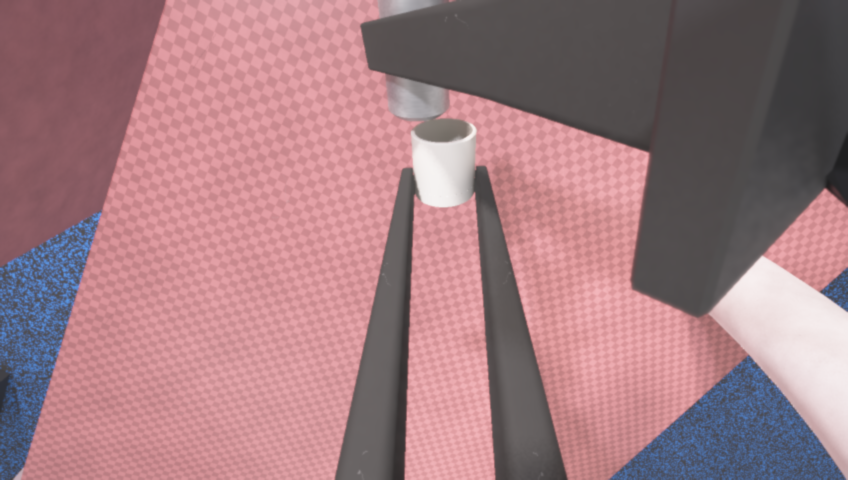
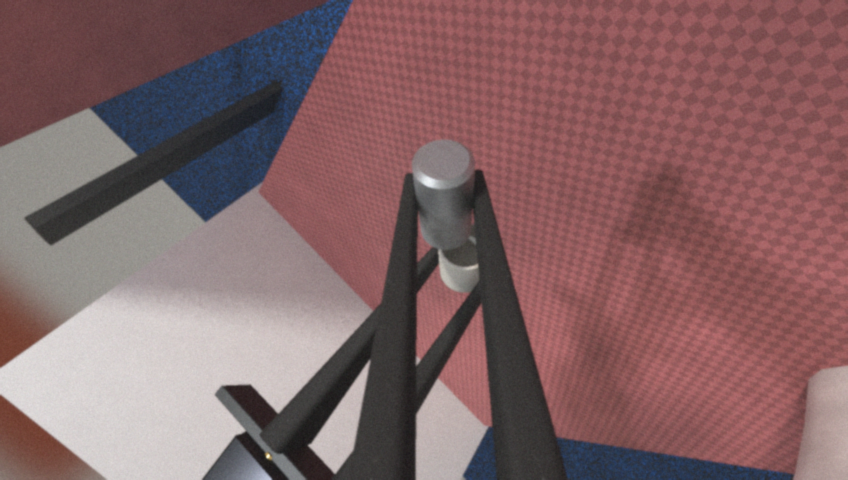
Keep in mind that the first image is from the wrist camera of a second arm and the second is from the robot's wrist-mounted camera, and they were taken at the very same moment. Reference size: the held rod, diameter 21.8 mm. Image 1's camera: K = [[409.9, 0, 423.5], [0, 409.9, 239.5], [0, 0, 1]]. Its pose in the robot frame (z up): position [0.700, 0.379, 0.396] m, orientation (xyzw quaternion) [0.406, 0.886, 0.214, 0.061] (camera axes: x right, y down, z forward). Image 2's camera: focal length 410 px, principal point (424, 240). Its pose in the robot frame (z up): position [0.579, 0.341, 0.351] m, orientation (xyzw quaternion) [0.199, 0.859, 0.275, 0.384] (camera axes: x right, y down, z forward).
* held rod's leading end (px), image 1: (419, 111)
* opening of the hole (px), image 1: (443, 130)
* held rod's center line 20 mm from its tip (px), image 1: (416, 52)
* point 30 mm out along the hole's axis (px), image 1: (441, 43)
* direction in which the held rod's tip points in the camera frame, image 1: [0.05, 0.79, 0.61]
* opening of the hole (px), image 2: (465, 244)
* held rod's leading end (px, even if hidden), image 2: (446, 229)
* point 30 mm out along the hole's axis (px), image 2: (466, 207)
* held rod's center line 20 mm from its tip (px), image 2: (445, 203)
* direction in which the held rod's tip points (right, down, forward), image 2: [0.07, 0.49, 0.87]
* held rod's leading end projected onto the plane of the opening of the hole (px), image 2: (446, 239)
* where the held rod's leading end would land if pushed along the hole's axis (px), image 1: (420, 133)

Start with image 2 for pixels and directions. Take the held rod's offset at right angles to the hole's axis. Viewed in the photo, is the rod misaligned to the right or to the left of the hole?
Left

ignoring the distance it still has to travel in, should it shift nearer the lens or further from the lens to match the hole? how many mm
nearer the lens, 2.9 mm

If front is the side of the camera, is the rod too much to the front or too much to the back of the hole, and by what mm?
Too much to the back, 2.9 mm.
